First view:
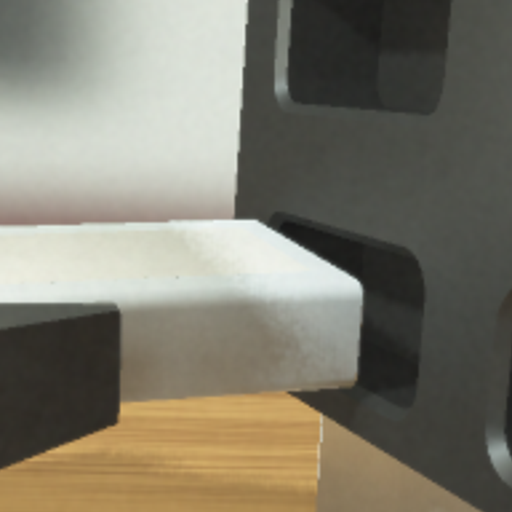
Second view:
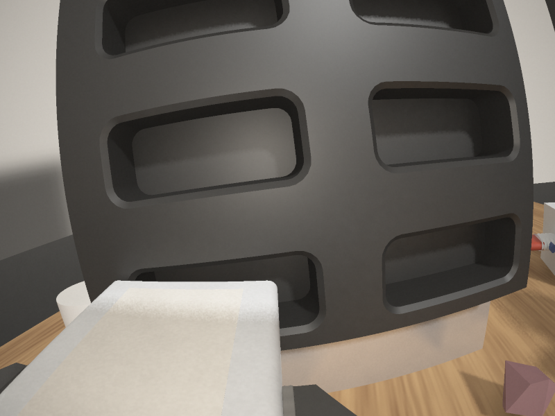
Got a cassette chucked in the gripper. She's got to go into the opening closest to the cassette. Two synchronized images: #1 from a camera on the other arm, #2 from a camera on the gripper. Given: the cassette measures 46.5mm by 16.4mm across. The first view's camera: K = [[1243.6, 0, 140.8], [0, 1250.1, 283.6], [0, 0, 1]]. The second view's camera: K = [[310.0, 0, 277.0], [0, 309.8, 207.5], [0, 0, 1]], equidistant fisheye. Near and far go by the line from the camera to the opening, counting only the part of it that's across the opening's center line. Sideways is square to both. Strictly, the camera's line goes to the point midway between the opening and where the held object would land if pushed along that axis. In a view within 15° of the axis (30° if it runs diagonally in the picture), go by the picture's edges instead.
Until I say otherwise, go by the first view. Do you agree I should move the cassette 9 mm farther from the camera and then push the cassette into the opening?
Not yet. That move goes the wrong way. Swing the cassette's rear end 2° up in the image and 2° closer to the camera, pivoting on its leading end. Turn it 5° counterclockwise, as seen from its rear end. Shift the cassette 9 mm closer to the camera. Then slide it straight in.
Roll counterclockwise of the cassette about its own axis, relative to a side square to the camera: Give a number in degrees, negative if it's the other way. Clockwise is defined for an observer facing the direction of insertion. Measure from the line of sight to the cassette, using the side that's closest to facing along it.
-17
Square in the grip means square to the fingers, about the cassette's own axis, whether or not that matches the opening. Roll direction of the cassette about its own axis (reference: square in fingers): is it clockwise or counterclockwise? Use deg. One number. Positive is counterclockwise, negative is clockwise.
-2
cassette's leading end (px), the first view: [300, 295]
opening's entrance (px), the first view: [330, 306]
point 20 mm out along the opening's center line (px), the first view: [211, 307]
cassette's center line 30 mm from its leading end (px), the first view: [122, 304]
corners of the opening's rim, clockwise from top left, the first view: [268, 217], [421, 264], [408, 417], [260, 338]
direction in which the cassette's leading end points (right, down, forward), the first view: [0.96, -0.04, 0.27]
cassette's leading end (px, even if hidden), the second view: [192, 308]
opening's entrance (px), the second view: [223, 303]
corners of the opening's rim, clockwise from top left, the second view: [128, 275], [315, 254], [321, 325], [147, 341]
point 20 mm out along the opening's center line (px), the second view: [213, 343]
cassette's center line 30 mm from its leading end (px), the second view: [159, 381]
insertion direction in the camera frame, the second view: [-0.05, -0.14, 0.99]
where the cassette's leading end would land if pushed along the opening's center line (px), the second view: [193, 306]
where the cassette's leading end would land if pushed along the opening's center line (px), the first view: [306, 295]
